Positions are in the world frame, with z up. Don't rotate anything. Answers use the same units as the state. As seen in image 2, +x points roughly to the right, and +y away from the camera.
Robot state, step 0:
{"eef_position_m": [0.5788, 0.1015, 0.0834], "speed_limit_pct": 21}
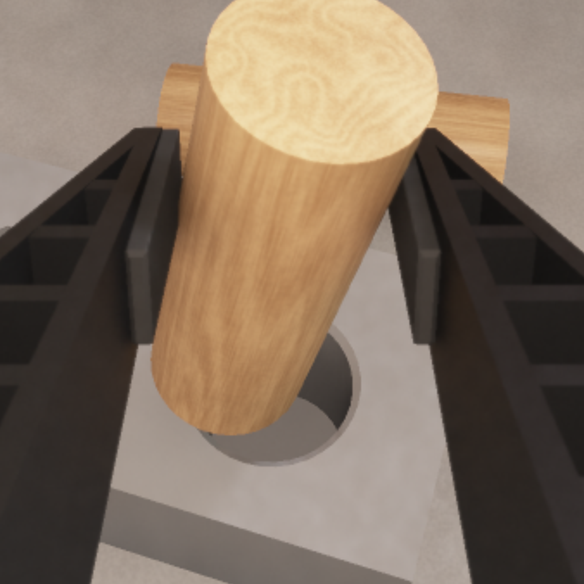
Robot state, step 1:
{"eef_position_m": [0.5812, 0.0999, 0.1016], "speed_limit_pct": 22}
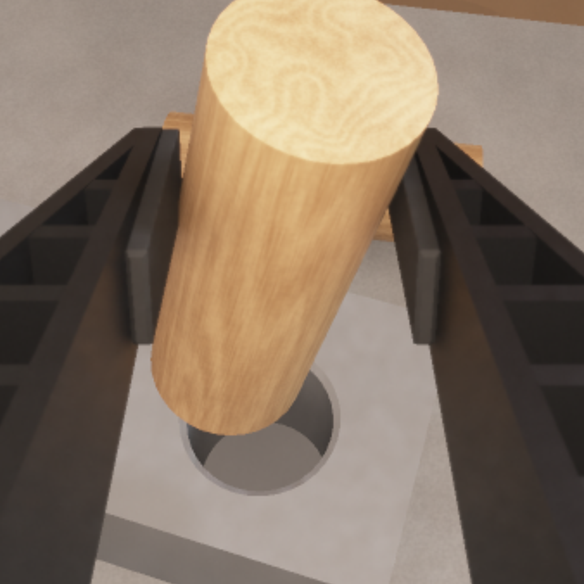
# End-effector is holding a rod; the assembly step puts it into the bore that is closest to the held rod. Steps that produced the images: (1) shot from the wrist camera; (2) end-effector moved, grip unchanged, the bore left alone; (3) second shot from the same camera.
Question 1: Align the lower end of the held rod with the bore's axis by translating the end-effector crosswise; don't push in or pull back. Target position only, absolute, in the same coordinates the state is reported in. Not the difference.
[0.5855, 0.0999, 0.1016]
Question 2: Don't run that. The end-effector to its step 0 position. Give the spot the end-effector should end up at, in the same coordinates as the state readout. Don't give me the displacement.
[0.5788, 0.1015, 0.0834]
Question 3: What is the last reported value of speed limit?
22%
